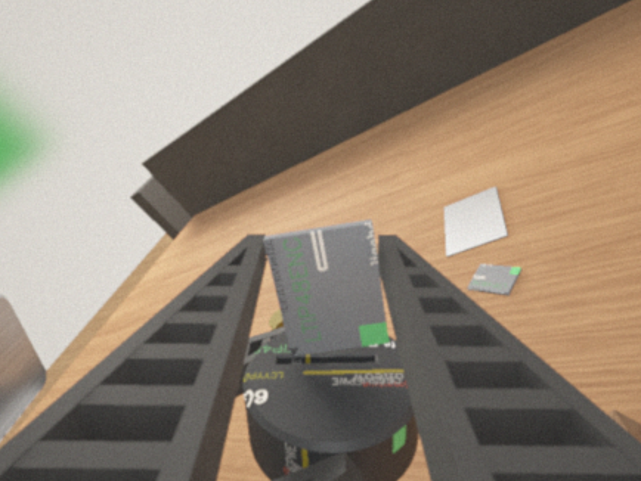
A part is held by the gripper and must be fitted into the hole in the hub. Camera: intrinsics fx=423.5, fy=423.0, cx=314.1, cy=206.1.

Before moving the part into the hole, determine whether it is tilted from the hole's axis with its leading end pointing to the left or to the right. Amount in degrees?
8° right
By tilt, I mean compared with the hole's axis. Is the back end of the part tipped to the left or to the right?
left
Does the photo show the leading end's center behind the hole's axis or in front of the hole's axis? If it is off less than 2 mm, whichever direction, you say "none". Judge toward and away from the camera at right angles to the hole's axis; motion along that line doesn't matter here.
none
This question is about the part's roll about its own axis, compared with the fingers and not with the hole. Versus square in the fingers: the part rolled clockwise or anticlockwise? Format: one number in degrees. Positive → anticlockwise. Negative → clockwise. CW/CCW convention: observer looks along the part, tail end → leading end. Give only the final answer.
0
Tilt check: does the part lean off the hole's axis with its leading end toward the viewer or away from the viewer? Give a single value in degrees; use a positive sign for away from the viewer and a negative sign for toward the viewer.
0
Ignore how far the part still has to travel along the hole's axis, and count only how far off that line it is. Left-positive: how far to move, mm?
3.3 mm
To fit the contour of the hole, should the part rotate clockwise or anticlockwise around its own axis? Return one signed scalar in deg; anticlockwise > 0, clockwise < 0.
0
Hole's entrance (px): (326, 358)
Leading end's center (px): (339, 347)
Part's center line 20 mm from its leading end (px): (326, 276)
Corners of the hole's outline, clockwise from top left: (278, 356), (375, 354), (376, 361), (277, 362)
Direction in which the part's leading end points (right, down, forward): [0.17, 0.92, 0.34]
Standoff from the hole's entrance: 3.7 mm
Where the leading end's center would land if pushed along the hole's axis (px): (340, 359)
